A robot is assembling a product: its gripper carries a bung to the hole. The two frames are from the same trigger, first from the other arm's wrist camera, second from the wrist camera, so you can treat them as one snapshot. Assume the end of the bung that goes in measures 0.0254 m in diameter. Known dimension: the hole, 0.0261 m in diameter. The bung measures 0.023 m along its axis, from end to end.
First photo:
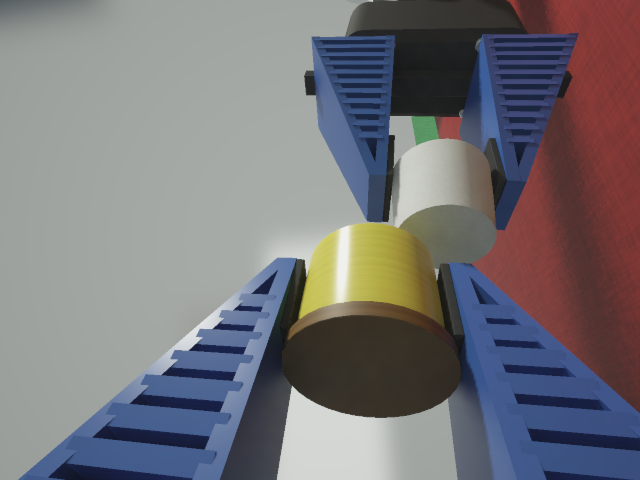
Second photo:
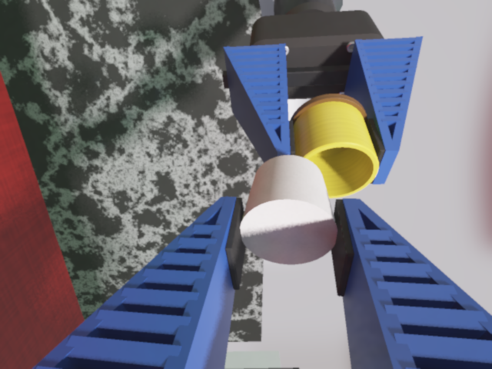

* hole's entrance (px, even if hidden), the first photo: (370, 271)
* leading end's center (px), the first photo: (444, 239)
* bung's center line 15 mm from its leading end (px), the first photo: (440, 198)
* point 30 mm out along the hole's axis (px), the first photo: (372, 204)
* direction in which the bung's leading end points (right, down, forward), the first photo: [-0.15, 0.75, -0.65]
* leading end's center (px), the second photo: (287, 183)
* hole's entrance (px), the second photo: (335, 173)
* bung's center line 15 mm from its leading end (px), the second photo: (287, 214)
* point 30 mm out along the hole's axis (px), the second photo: (350, 247)
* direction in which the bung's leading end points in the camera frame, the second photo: [0.12, -0.63, 0.77]
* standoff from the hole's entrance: 8 mm
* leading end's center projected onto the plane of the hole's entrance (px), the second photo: (287, 166)
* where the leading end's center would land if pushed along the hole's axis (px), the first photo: (449, 262)
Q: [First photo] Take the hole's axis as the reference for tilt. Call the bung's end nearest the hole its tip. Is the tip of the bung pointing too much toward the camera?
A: No
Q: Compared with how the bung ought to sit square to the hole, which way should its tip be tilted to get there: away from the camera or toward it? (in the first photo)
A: Toward it
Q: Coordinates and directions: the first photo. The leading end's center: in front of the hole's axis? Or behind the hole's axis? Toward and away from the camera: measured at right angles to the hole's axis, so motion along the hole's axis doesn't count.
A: in front
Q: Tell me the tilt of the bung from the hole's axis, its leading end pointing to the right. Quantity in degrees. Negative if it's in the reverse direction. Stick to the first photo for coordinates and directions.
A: -4
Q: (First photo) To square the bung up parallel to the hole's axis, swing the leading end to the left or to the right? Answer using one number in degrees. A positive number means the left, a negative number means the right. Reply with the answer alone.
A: -4
